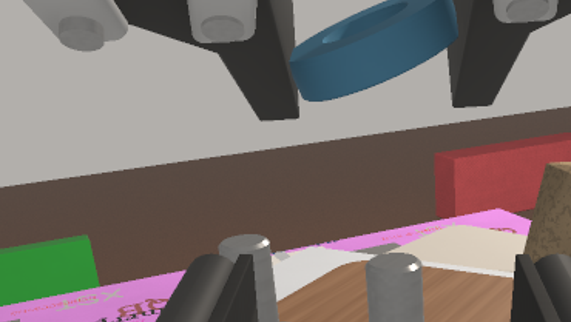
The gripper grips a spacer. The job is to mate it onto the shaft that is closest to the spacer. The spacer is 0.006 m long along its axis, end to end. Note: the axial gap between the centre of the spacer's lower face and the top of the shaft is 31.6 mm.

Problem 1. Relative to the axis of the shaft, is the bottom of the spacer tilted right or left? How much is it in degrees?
19 degrees right
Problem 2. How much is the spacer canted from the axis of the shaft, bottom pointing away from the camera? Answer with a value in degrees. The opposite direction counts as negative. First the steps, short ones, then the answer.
If it were straight, the spacer would be seen about 85° from end-on
It's seen about 79° from end-on
Its back end leans 85 - 79 = 6° closer to the camera, so its bottom points farther from the camera
=> 6
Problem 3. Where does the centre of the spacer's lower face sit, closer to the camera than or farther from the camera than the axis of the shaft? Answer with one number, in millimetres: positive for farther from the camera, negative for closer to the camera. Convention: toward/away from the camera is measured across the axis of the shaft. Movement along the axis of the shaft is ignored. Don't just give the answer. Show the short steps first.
Bottom at x=381, y=63, shaft at x=393, y=260
Gap along the axis ≈ 31.6 mm
Pushed straight on, it lands at x=393, y=274
Its miss has a component of 14.5 px closer to the camera
Scale that way ≈ 2.08 px/mm
Offset = 14.5 / 2.08 = 7.0 mm
=> -7.0
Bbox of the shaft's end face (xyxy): [369, 252, 417, 268]
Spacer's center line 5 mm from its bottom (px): x=367, y=28
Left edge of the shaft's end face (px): x=368, y=261
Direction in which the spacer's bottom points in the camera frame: [0.38, 0.80, 0.47]
